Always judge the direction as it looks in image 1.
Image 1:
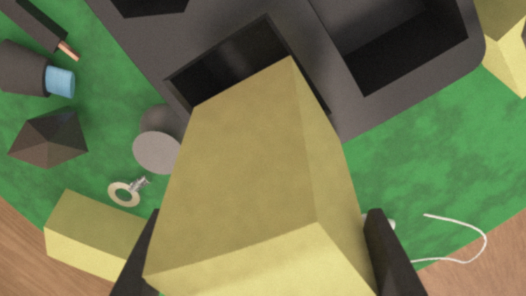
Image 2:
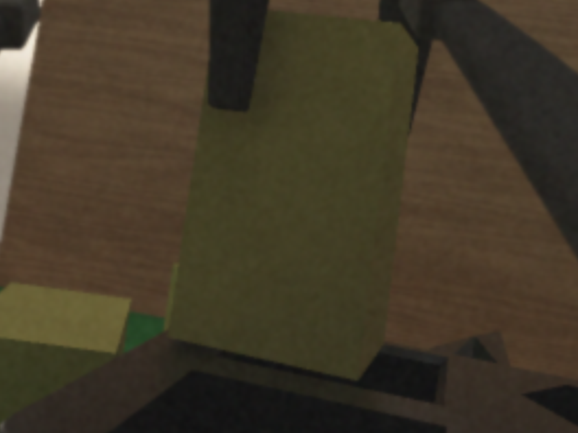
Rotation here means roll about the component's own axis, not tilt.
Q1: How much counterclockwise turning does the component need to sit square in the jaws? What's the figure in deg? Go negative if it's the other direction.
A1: -31
